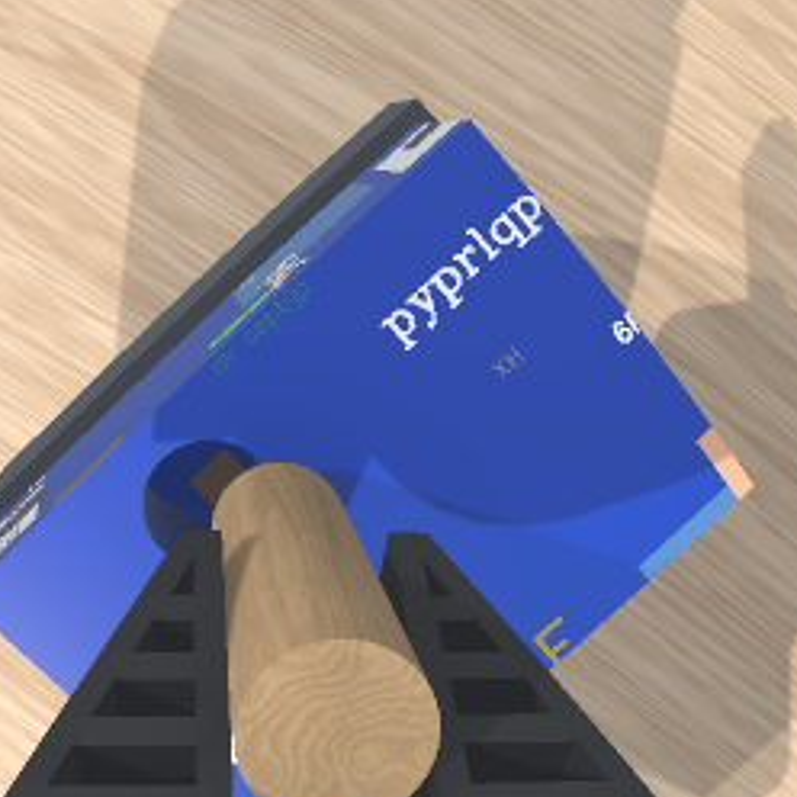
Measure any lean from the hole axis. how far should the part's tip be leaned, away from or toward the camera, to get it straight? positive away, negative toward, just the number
-2°
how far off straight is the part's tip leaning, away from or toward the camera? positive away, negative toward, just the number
+2°
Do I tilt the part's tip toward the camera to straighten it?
Yes.
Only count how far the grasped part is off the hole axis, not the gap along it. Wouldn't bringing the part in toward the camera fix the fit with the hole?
Yes
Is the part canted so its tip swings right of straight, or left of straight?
Right
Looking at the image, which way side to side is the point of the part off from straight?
Right
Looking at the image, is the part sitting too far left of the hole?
No
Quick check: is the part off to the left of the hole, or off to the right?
It's off to the right.
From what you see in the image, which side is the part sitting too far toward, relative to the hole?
The right
